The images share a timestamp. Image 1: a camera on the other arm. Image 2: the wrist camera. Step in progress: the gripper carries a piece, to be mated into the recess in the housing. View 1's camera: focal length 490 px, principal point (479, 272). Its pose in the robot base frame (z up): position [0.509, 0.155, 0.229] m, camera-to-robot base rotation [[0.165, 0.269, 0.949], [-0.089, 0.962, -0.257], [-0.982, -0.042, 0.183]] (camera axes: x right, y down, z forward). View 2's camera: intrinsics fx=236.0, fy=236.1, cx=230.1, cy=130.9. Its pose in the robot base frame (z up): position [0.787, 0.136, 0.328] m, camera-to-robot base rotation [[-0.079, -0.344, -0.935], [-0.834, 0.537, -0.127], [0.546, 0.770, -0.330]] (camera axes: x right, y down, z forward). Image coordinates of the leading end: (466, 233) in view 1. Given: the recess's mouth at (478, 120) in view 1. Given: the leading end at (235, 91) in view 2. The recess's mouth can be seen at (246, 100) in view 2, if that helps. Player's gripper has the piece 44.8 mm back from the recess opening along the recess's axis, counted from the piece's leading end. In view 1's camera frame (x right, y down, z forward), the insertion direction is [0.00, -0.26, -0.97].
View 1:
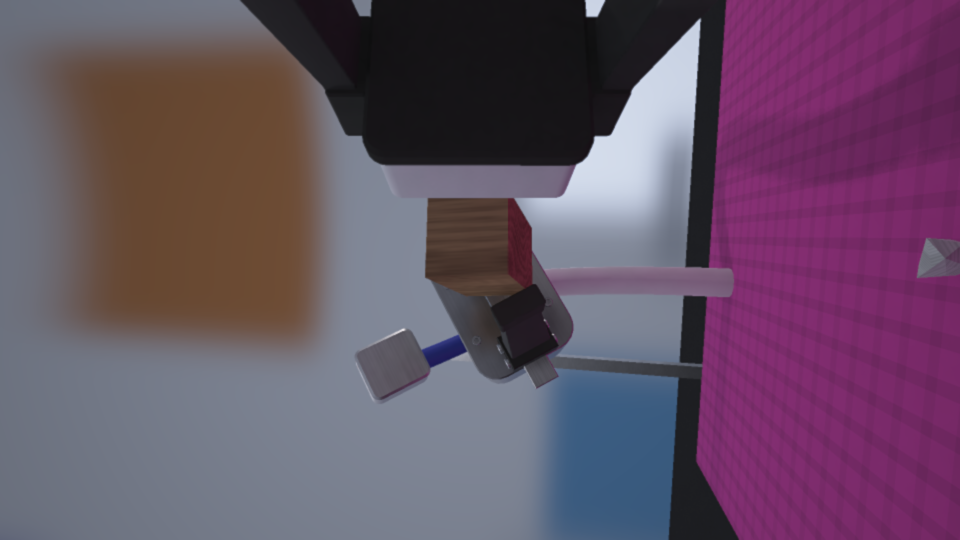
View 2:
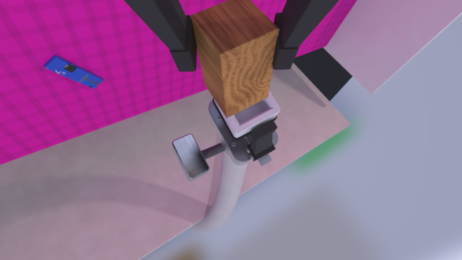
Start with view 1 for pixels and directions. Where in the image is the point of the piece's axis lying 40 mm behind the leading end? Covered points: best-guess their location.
(494, 258)
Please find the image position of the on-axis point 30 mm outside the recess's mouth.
(478, 174)
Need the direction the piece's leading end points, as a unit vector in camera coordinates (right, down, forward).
[-0.26, -0.17, -0.95]
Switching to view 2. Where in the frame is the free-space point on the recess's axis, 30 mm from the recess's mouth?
(249, 85)
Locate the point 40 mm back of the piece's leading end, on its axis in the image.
(233, 39)
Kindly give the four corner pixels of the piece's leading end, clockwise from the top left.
(204, 85), (243, 67), (267, 97), (226, 118)
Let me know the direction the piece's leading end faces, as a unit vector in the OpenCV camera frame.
[0.04, 0.46, 0.89]
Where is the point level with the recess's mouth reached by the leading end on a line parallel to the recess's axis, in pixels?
(233, 112)
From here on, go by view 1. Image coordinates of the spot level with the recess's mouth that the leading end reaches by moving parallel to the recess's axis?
(462, 171)
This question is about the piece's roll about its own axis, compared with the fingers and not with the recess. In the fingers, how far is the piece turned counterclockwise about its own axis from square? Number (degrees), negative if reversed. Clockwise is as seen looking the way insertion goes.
29.3
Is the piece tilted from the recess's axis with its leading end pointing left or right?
Left
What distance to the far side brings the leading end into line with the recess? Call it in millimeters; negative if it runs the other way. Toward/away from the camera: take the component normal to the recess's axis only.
14
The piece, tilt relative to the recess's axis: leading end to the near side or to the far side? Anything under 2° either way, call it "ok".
Near side
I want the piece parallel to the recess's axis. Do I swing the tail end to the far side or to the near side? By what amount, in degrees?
Near side, 4.2°
